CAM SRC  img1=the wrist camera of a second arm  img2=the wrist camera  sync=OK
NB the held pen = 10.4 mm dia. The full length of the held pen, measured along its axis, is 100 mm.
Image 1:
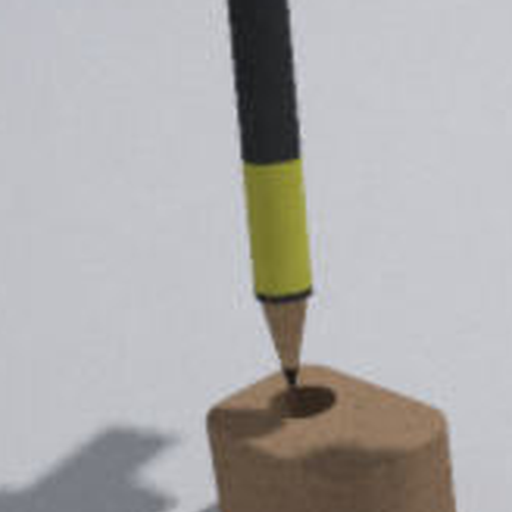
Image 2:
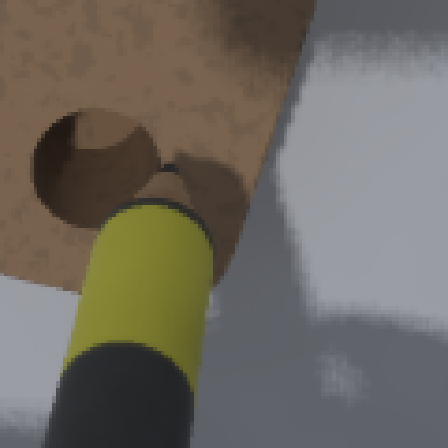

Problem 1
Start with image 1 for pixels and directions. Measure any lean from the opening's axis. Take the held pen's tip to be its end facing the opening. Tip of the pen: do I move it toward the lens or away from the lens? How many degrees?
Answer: Away from the lens, 8°
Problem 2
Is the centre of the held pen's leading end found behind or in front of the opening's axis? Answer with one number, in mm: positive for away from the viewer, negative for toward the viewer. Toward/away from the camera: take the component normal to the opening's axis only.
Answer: -7.4
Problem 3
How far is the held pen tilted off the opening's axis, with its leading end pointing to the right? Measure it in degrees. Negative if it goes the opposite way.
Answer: -3
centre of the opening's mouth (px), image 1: (302, 401)
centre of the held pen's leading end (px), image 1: (292, 389)
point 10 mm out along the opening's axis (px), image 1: (295, 353)
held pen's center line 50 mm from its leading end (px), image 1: (267, 113)
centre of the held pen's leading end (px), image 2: (170, 166)
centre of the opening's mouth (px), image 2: (95, 169)
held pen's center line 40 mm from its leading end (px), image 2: (128, 387)
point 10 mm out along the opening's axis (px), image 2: (98, 210)
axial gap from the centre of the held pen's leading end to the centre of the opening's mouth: 6.7 mm
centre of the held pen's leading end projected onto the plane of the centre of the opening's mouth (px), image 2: (166, 140)
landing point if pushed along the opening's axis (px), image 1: (296, 422)
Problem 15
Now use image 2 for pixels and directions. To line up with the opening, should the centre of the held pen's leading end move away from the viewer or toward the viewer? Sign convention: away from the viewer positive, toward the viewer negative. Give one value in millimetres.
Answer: 2.2
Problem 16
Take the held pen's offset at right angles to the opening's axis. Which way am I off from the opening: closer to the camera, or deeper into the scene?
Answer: Closer to the camera.
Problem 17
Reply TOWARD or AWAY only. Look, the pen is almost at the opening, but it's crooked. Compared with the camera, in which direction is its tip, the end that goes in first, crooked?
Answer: TOWARD
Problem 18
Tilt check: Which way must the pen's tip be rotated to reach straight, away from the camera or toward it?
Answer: The tip must be rotated 2° away from the camera.
